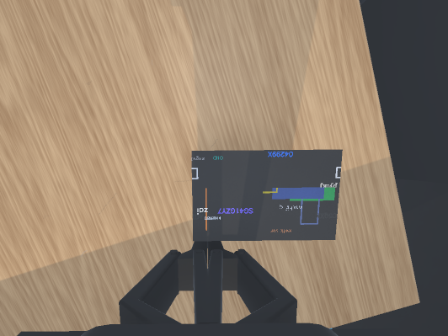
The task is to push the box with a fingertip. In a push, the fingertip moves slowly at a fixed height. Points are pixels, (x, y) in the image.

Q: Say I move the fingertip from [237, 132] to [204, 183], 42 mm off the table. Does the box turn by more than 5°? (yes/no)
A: yes
